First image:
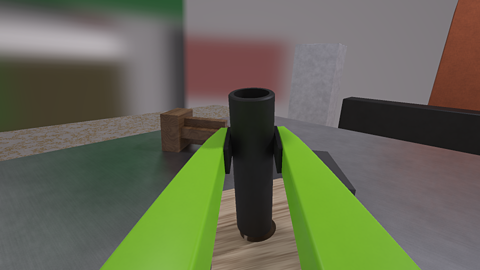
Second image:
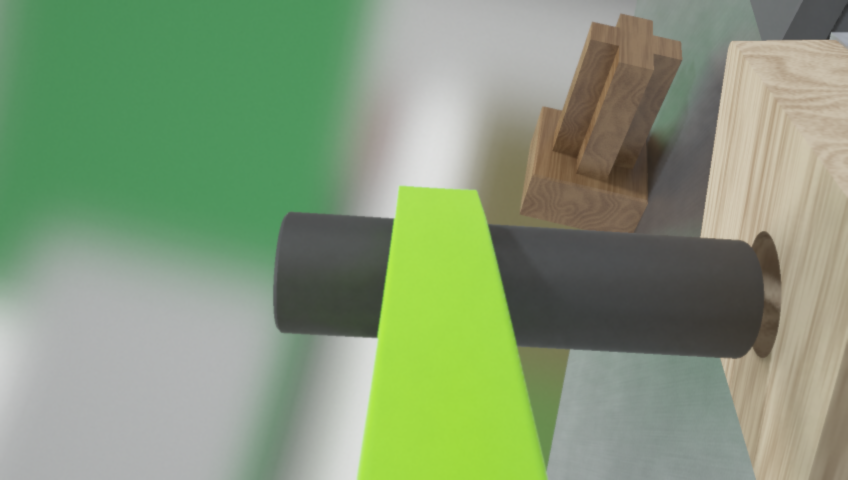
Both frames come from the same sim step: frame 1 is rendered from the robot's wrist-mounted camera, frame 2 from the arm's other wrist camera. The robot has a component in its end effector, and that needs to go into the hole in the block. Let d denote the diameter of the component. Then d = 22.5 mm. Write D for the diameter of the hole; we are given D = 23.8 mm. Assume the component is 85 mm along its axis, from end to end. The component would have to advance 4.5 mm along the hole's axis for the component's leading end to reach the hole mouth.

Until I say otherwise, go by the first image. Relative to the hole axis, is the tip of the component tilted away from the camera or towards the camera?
away
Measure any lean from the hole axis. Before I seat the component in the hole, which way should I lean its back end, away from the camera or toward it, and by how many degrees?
Away from the camera, by 8 degrees.
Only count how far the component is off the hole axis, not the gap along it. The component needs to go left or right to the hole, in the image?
Right
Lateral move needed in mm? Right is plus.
1.5 mm
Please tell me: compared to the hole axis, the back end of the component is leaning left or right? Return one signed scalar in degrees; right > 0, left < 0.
8
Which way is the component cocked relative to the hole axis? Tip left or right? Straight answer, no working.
left
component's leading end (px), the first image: (254, 222)
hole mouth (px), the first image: (257, 228)
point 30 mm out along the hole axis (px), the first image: (249, 188)
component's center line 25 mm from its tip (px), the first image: (253, 192)
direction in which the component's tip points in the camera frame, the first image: [0.04, 0.90, 0.44]
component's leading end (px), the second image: (735, 298)
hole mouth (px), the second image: (761, 294)
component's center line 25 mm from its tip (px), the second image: (604, 291)
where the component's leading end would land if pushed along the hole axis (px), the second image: (760, 299)
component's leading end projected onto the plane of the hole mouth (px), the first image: (255, 228)
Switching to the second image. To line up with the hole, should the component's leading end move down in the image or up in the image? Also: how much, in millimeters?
1.1 mm up
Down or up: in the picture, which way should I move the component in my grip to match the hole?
up
